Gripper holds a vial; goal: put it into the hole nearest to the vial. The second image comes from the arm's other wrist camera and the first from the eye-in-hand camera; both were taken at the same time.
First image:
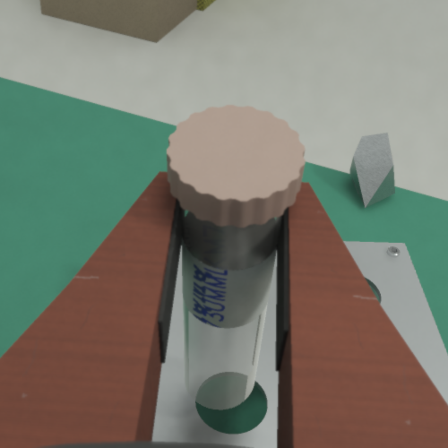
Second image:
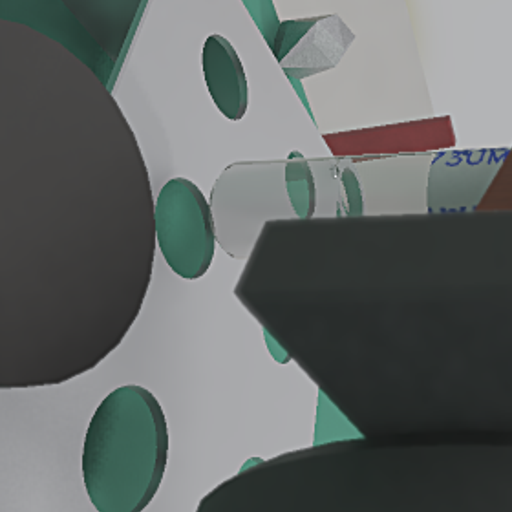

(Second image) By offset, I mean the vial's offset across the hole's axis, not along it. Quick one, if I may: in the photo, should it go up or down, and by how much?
Down, 1.6 mm
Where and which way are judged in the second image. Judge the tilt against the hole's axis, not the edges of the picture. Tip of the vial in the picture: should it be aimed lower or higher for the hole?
lower
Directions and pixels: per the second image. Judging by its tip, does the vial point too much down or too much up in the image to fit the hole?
up
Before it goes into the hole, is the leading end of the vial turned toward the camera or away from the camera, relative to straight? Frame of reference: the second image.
away
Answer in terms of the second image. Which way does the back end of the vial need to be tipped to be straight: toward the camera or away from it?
The back end needs to be tipped away from the camera.
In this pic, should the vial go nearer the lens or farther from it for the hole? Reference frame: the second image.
Farther
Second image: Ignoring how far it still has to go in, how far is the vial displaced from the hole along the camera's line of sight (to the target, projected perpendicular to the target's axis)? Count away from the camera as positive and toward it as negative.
-3.7 mm
